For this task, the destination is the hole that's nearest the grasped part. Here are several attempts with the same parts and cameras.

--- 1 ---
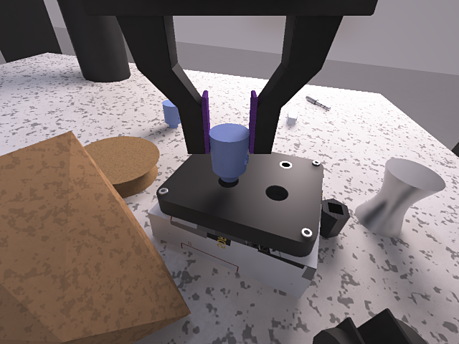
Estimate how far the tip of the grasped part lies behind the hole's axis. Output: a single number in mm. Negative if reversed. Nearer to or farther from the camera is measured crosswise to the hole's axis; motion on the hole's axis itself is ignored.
-4
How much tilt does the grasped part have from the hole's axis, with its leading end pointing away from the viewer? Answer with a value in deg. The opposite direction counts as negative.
0
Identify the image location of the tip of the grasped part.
[229, 176]

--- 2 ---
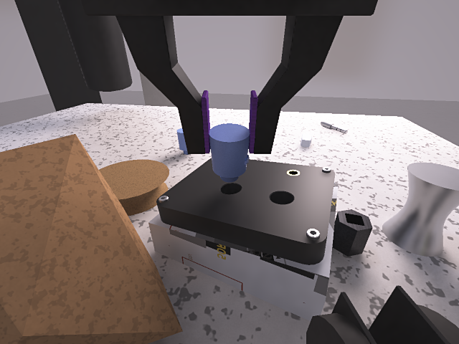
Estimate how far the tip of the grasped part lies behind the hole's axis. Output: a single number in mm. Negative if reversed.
3
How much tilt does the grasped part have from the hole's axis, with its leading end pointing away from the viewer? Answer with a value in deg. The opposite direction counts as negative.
11
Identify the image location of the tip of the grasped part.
[229, 176]

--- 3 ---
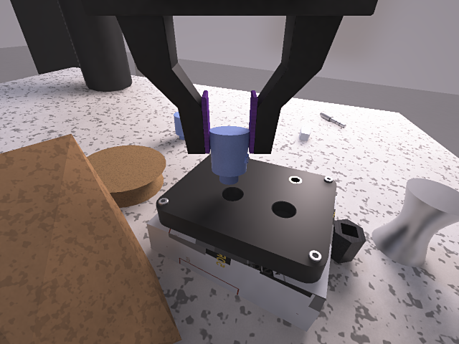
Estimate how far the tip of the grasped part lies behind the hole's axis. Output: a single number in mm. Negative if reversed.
3
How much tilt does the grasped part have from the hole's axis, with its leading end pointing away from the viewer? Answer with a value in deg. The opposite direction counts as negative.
-9
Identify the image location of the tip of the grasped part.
[229, 180]

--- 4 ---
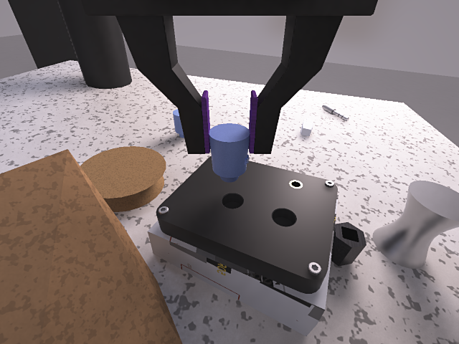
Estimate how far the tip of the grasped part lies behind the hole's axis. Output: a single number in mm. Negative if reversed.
10
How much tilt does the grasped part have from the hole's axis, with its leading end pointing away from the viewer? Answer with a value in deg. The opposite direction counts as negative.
1
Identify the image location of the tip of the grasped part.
[229, 176]
